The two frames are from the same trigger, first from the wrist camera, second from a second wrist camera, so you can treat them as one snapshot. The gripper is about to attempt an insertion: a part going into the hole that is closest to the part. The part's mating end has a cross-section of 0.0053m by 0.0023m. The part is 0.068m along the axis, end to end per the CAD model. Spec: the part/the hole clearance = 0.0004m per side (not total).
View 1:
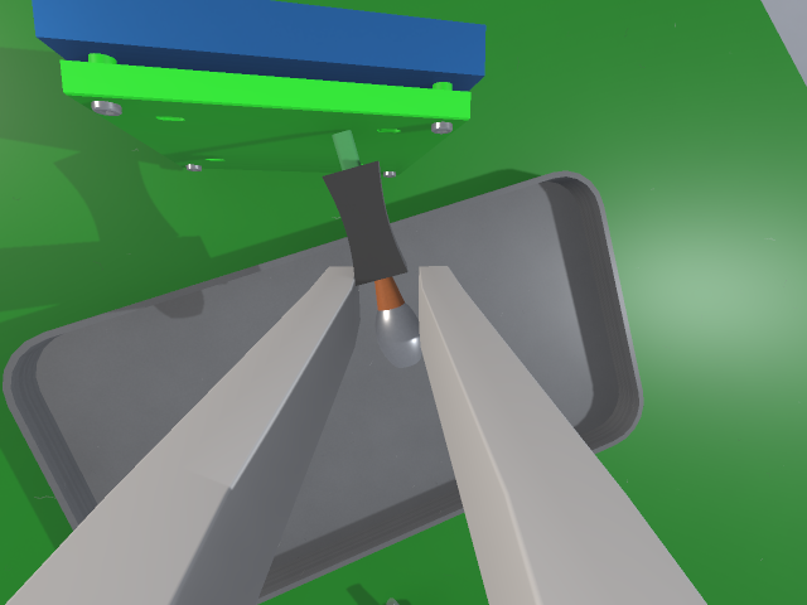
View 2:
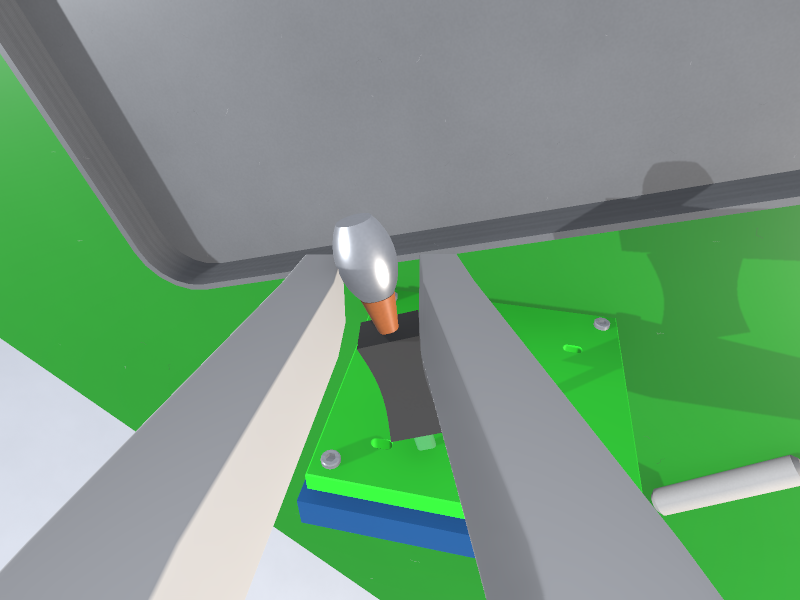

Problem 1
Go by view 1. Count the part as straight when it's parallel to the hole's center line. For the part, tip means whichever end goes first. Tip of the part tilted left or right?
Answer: Left

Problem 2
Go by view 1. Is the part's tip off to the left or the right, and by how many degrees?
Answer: The left, 15°

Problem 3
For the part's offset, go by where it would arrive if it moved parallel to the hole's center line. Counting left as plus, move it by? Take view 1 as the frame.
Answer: -12.6 mm

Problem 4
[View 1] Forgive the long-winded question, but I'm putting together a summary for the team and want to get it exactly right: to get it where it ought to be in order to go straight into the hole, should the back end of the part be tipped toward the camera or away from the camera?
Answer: Toward
